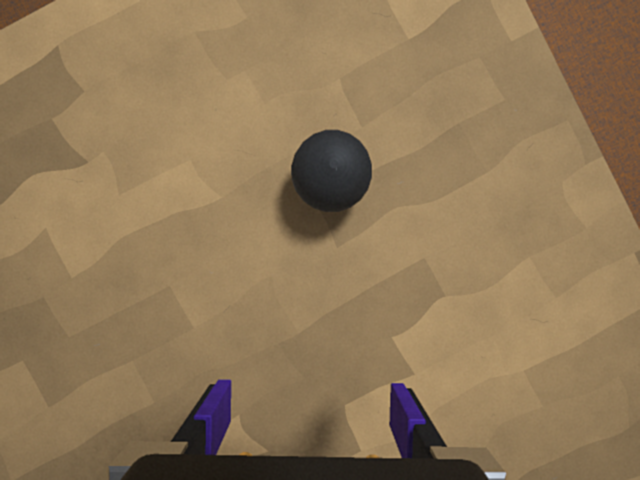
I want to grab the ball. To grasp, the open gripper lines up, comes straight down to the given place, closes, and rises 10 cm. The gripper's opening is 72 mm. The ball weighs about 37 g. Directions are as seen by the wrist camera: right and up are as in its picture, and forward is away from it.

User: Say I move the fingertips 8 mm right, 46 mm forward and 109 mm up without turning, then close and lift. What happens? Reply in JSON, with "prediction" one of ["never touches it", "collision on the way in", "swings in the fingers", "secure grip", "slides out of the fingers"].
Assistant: {"prediction": "secure grip"}

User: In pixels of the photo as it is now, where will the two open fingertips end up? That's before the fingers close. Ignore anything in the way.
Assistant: (265, 178) and (386, 182)

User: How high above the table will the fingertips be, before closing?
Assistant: 29 mm
